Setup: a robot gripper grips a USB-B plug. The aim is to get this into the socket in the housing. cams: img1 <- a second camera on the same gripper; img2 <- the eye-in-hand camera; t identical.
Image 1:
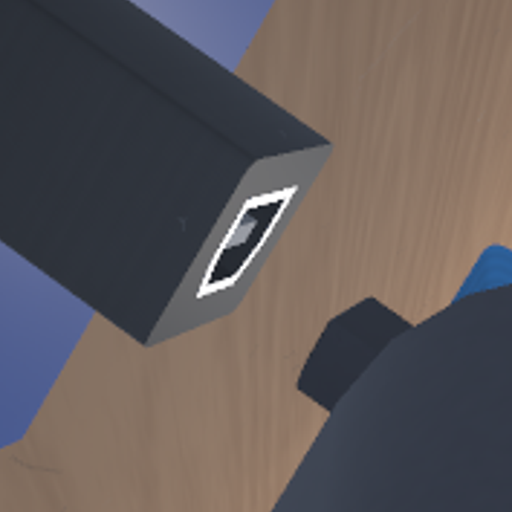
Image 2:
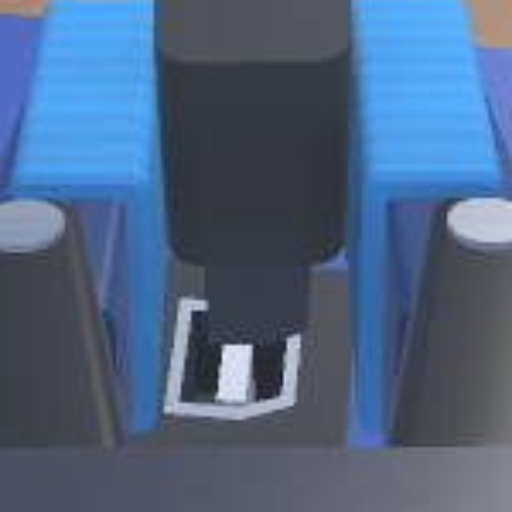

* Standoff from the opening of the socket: 10.8 mm
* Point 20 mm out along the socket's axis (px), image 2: (231, 202)
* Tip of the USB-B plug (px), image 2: (258, 300)
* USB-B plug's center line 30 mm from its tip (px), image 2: (253, 30)
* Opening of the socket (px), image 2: (234, 359)
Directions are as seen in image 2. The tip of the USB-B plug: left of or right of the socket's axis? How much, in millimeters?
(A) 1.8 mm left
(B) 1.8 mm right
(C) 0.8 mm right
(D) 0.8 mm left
B
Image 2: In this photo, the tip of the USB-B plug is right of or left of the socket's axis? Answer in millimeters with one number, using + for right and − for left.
1.8
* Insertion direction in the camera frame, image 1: [-0.81, -0.57, 0.13]
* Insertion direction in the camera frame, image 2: [0.01, 0.69, 0.72]
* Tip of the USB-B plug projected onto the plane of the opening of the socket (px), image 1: (222, 265)
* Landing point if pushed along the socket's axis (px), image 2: (258, 380)
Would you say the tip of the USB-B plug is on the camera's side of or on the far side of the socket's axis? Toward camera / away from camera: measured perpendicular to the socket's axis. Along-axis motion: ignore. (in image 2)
Camera's side
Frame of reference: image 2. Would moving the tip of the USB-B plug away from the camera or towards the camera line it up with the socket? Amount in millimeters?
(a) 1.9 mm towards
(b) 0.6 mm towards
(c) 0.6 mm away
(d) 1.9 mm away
d
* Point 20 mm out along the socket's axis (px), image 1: (441, 383)
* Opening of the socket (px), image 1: (243, 242)
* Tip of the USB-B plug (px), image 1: (329, 341)
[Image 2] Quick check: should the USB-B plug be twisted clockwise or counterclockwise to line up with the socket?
clockwise
